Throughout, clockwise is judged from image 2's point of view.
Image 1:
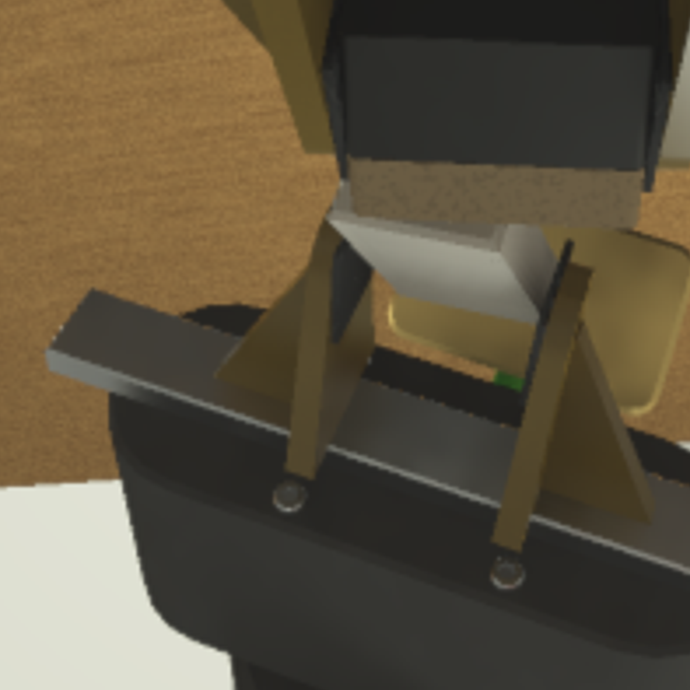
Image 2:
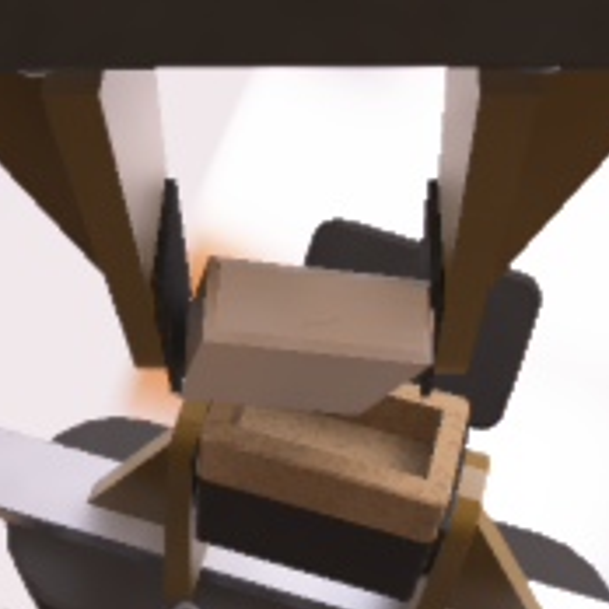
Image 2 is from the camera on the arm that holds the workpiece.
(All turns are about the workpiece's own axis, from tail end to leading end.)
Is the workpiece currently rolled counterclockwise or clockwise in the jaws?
clockwise

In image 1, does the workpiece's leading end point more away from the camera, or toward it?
toward
